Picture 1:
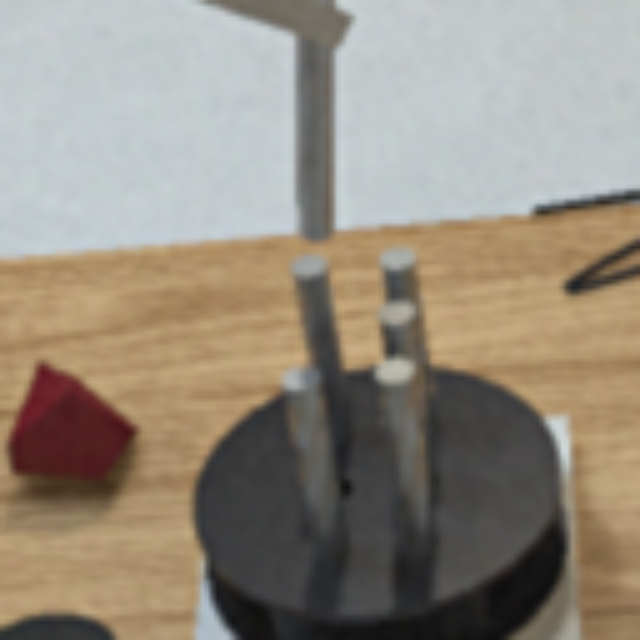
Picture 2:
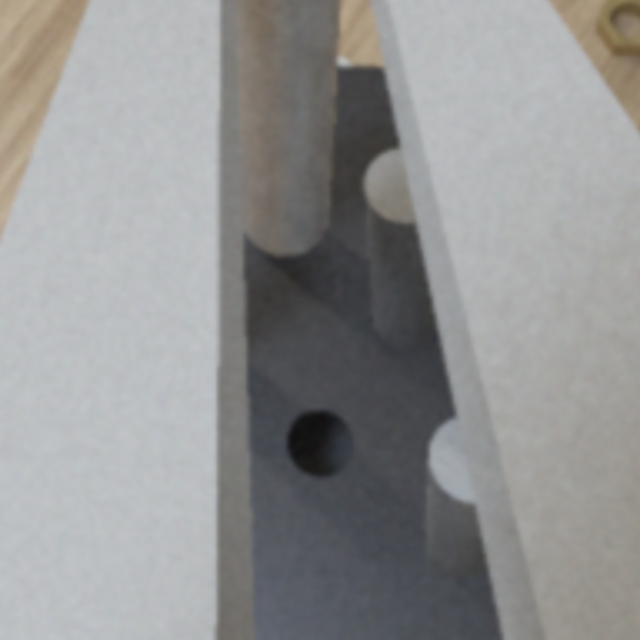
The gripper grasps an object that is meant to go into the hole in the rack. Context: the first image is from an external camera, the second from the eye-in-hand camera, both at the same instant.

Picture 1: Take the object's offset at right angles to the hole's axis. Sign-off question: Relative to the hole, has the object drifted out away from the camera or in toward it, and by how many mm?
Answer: Out away from the camera, 3.2 mm
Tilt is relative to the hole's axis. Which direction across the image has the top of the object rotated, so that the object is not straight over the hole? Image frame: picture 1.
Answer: Right
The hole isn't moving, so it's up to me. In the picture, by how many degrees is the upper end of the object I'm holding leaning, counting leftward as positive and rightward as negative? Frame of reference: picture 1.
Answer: -7°
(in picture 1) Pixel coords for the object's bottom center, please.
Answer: [315, 230]
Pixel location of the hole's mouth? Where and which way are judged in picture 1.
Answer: [335, 490]
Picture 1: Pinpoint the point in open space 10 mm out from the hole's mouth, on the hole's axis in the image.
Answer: [330, 461]
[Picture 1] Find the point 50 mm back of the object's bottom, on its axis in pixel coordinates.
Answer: [314, 52]
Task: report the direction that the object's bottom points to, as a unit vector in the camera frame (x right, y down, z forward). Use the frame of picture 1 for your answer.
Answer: [-0.08, 0.80, 0.60]
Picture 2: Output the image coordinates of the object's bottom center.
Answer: [284, 214]
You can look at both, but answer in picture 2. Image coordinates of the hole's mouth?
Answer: [319, 443]
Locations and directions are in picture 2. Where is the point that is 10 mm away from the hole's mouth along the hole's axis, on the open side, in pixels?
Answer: [316, 427]
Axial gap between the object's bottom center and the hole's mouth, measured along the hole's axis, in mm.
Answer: 79.6 mm
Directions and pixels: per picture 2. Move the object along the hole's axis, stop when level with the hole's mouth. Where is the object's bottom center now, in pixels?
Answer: [317, 392]
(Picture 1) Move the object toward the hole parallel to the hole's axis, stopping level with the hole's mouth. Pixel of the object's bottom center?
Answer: [357, 477]
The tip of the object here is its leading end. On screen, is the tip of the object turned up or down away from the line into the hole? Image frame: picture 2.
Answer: down
